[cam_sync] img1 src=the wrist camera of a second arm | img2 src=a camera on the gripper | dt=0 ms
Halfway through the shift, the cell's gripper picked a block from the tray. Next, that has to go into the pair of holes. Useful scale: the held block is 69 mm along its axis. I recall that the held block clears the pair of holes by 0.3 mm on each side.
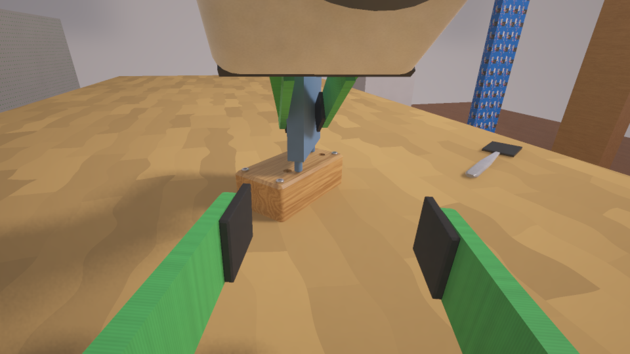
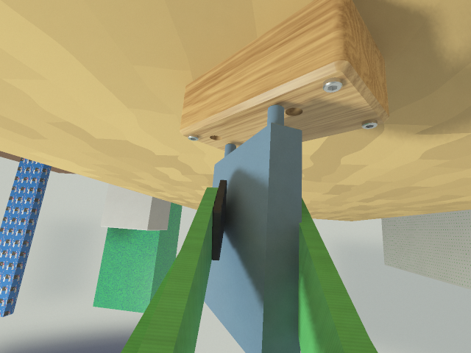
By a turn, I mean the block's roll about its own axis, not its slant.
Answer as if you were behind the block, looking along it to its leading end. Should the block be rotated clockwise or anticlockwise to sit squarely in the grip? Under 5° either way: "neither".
Anticlockwise
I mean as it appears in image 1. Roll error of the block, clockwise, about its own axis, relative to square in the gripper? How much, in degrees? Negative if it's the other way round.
22
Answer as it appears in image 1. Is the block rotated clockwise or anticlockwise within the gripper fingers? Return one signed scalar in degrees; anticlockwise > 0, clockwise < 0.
-22
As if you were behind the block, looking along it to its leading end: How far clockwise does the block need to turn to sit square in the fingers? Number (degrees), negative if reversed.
-22
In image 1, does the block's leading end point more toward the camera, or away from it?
Away
